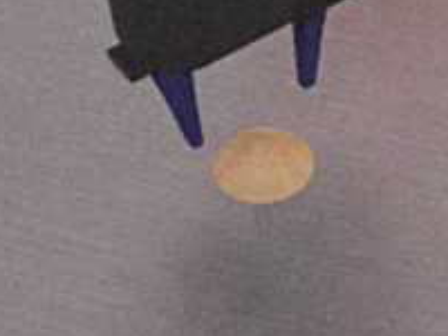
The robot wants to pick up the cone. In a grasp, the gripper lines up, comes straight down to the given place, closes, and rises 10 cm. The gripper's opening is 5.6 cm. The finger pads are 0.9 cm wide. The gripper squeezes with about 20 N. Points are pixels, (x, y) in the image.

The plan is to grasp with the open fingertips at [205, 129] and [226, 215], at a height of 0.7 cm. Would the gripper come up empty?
Yes.
